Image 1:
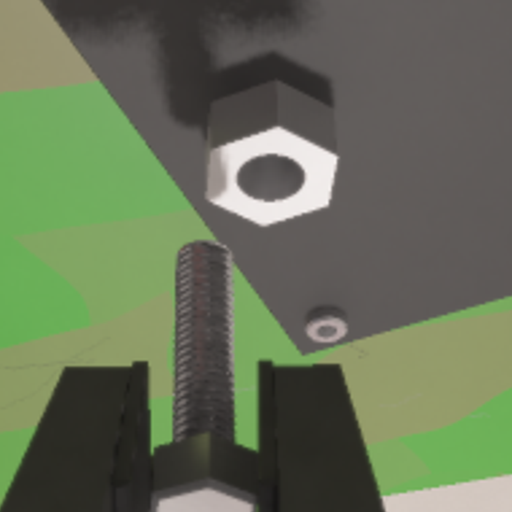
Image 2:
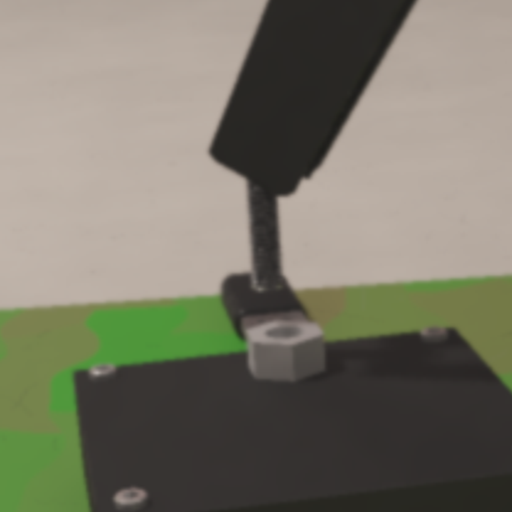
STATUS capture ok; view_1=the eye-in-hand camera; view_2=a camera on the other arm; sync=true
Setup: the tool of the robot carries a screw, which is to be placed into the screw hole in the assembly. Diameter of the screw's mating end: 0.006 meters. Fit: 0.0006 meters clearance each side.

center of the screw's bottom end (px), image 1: (204, 256)
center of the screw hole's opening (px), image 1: (270, 178)
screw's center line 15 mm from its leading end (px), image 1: (204, 378)
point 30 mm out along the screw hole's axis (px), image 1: (280, 425)
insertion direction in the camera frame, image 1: [-0.01, -0.72, 0.69]
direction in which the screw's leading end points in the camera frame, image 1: [-0.01, -0.72, 0.69]
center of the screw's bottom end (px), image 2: (268, 285)
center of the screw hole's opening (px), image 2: (284, 332)
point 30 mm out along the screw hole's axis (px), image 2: (274, 167)
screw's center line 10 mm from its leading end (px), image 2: (264, 232)
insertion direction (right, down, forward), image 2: [0.07, 0.93, 0.36]
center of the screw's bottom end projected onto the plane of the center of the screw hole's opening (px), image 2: (270, 319)
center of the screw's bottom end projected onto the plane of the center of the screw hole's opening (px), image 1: (204, 209)
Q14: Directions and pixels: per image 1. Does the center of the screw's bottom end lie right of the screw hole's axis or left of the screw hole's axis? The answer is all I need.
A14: left
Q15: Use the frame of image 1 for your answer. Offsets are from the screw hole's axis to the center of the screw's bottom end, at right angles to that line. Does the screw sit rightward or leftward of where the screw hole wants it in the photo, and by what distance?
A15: Leftward, 6.9 mm
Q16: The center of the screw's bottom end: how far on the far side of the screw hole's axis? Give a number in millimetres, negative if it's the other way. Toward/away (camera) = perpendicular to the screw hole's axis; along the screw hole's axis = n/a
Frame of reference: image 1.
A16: +4.6
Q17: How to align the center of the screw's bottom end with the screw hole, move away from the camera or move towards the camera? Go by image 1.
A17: towards
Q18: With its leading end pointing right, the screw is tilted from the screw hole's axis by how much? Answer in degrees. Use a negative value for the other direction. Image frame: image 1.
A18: 0
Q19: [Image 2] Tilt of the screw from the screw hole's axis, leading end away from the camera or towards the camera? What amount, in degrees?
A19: 0 degrees
